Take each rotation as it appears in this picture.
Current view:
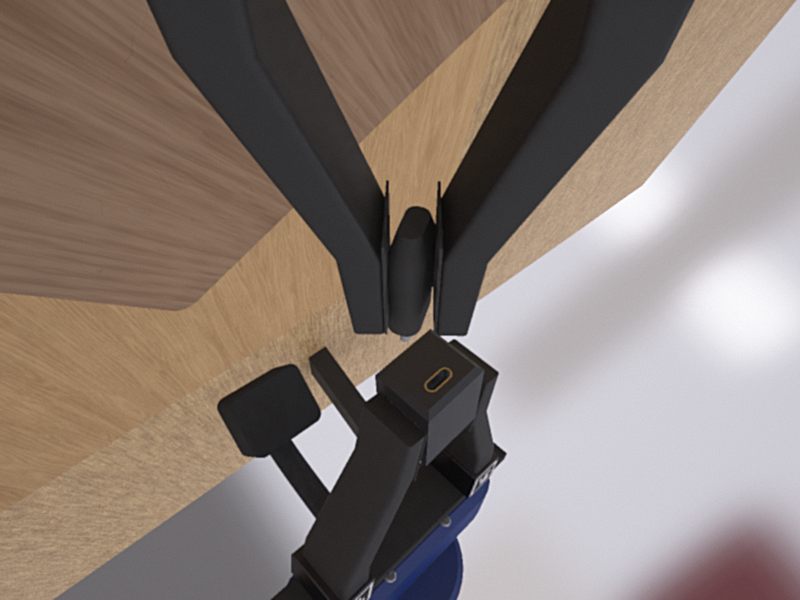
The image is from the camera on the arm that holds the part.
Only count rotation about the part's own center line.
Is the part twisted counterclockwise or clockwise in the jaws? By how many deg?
17° clockwise
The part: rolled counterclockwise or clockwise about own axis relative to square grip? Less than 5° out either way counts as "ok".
clockwise
